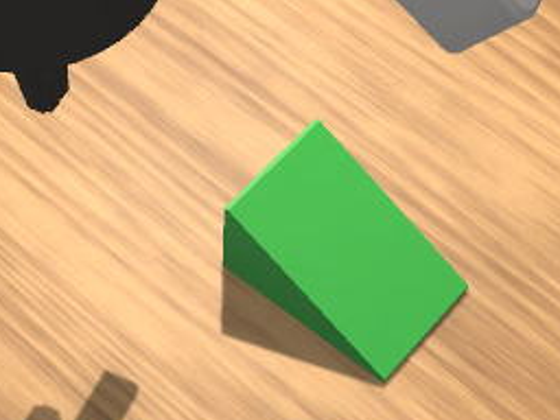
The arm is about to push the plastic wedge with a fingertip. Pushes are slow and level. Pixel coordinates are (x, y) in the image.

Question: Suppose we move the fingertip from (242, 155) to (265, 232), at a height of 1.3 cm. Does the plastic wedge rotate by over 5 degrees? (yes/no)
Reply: yes
